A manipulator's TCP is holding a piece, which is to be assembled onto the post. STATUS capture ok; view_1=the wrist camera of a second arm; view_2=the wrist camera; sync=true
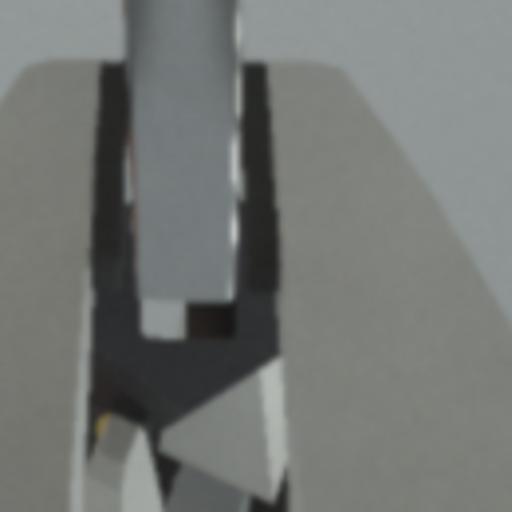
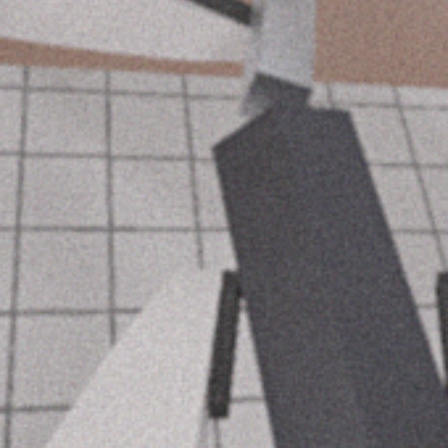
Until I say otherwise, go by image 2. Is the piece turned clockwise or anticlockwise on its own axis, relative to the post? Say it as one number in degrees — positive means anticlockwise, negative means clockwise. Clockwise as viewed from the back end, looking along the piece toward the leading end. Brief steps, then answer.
Across its leading end, its midline runs from [215, 145] to [351, 154]
Matched to the post, that would run from [214, 146] to [351, 154]
So it's rolled about 1° clockwise
Final answer: -1
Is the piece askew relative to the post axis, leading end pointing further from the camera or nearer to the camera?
Nearer
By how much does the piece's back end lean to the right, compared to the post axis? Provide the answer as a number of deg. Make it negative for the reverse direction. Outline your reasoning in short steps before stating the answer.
Leading end at [285, 150]
30 mm back along its center line: [337, 339]
If it were straight, that would be at [274, 313]
The difference has a component of 66.3 px to the right
At about 8.07 px/mm, that's 66.3 / 8.07 = 8.2 mm
Its back end leans asin(8.2 / 30) = 16° that way, so its leading end points to the left
Final answer: +16
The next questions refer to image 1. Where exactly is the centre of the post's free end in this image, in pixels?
[184, 252]
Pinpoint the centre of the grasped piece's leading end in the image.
[189, 285]
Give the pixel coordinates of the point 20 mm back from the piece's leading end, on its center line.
[170, 310]
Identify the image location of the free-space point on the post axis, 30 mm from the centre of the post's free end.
[185, 387]
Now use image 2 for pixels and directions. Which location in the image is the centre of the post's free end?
[275, 102]
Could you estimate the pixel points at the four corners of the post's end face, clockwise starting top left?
[256, 70], [314, 89], [292, 133], [236, 115]
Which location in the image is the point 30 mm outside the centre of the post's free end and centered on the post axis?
[262, 244]
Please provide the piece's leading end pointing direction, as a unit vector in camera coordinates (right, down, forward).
[-0.24, -0.67, 0.70]
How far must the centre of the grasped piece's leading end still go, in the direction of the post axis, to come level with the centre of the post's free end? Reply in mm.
10.9 mm
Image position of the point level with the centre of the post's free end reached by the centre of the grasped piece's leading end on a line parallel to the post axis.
[288, 103]
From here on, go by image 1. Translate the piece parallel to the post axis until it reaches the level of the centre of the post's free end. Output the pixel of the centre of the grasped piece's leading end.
[189, 232]
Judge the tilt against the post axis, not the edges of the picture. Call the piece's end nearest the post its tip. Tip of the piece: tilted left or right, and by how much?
Right by 6°
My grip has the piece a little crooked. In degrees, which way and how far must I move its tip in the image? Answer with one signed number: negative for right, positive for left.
6°
